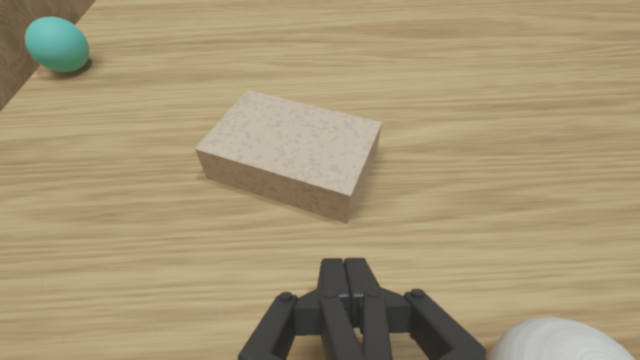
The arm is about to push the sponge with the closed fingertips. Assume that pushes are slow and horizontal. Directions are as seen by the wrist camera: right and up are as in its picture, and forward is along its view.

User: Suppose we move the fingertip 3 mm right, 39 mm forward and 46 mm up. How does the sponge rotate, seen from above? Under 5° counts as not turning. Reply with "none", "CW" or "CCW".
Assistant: CCW
